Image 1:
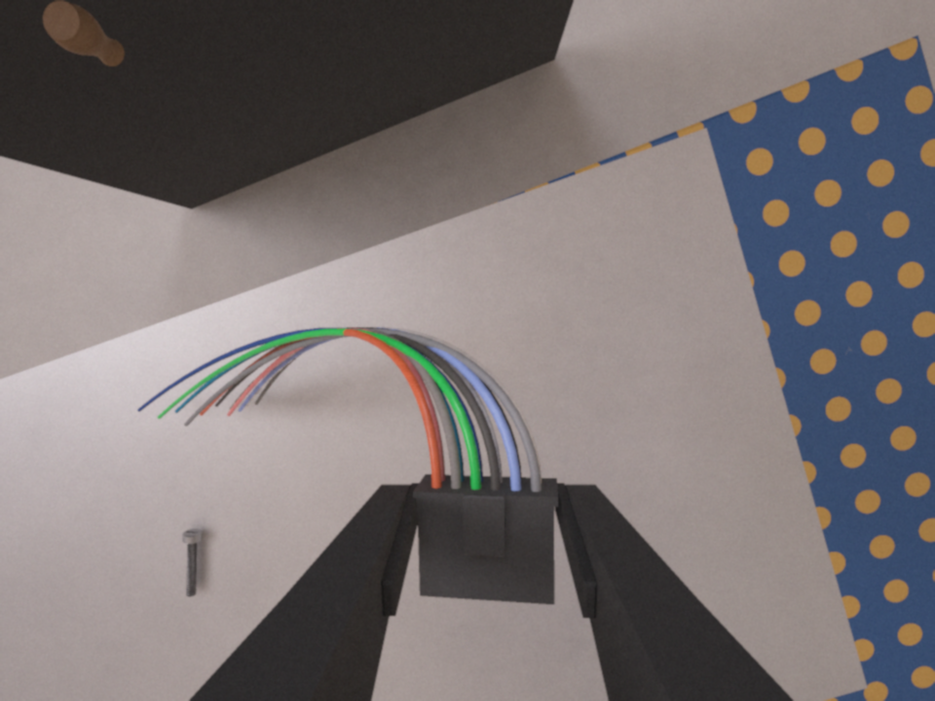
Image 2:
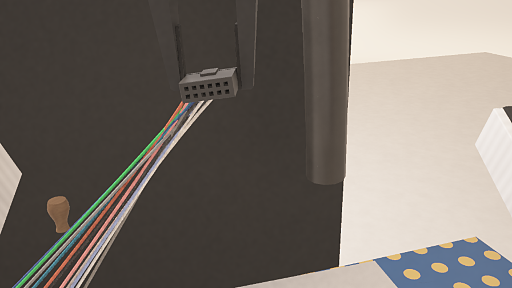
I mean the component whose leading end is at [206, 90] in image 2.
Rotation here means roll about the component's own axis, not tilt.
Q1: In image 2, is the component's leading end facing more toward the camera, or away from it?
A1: toward
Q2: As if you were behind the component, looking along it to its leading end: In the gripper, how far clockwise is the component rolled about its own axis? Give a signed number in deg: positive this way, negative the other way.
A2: 6.5
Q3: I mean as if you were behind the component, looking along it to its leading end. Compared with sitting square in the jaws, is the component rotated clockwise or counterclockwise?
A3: clockwise
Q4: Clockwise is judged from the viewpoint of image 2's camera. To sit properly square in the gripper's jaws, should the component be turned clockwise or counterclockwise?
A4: clockwise
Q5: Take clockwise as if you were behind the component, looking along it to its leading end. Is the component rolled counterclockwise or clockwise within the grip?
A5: clockwise
